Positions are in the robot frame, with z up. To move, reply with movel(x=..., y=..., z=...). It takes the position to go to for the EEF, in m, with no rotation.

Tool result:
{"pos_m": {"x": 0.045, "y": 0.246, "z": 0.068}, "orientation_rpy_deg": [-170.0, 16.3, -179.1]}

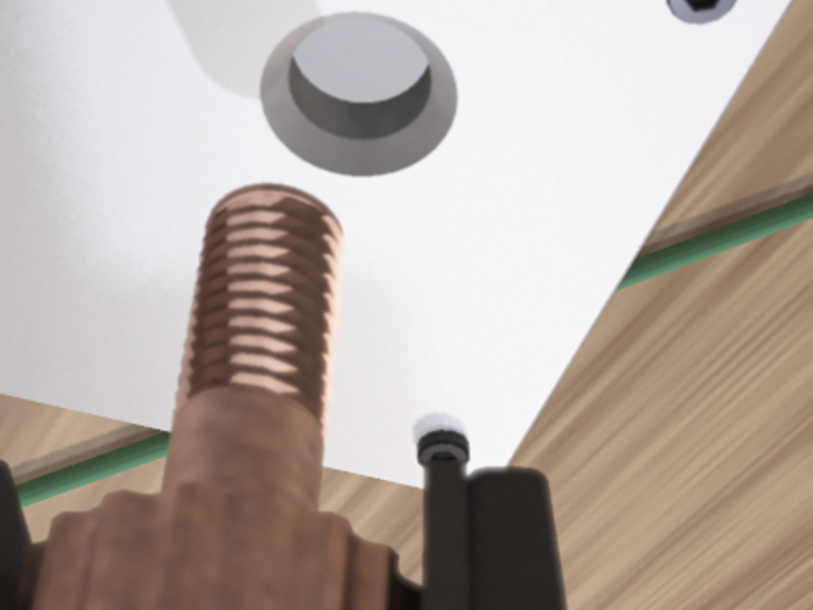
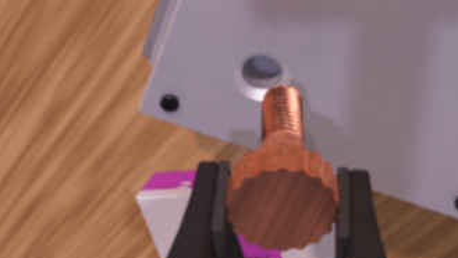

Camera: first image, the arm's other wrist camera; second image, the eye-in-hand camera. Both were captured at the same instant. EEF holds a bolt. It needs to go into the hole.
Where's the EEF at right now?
{"x": 0.045, "y": 0.246, "z": 0.068}
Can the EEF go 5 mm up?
movel(x=0.045, y=0.246, z=0.073)
